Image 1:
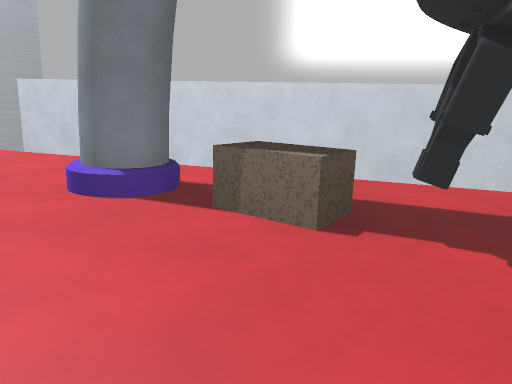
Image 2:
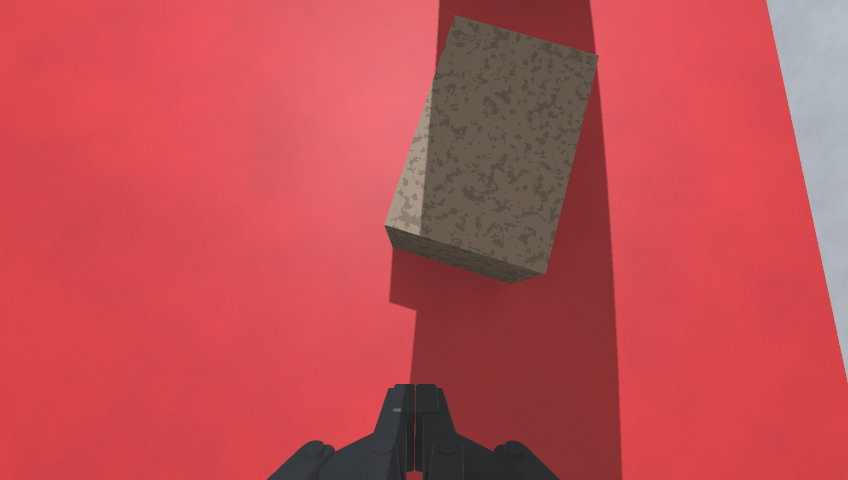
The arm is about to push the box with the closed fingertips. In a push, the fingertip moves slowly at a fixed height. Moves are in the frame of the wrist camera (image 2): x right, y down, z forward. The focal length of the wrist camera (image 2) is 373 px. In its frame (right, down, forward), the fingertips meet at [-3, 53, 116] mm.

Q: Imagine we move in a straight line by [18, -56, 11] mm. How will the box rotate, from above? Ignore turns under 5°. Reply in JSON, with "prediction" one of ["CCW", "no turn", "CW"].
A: {"prediction": "no turn"}

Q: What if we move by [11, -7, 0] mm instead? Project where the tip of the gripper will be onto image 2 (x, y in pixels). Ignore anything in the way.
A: [451, 388]
